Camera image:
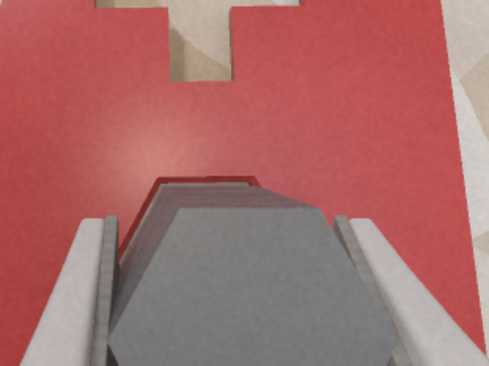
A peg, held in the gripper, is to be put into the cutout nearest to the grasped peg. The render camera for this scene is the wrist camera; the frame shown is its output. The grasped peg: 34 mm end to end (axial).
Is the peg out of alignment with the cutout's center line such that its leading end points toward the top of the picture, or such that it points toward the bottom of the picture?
up
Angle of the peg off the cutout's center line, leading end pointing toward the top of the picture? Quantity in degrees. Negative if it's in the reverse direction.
2
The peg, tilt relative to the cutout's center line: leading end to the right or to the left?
left
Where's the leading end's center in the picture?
[212, 272]
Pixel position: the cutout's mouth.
[208, 266]
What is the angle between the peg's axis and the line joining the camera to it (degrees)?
12 deg
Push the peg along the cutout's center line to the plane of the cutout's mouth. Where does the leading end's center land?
[208, 266]
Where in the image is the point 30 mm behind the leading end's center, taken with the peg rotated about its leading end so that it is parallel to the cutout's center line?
[236, 317]
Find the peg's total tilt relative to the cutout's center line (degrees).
3 deg
